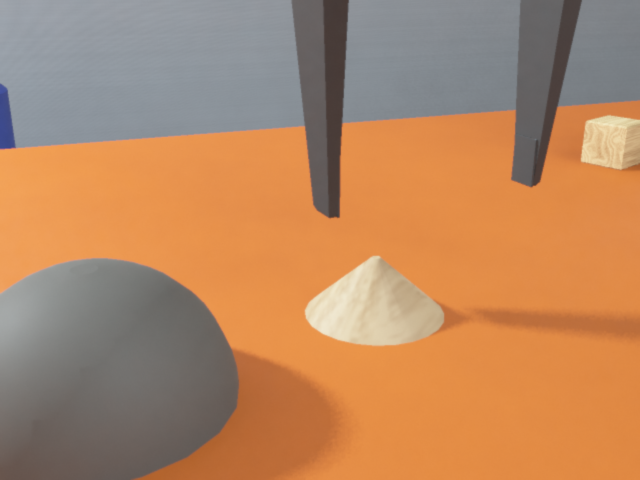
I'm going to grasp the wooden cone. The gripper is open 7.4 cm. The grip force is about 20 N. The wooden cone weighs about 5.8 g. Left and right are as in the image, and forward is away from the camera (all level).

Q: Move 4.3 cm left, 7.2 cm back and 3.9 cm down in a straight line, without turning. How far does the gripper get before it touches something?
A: About 5.4 cm
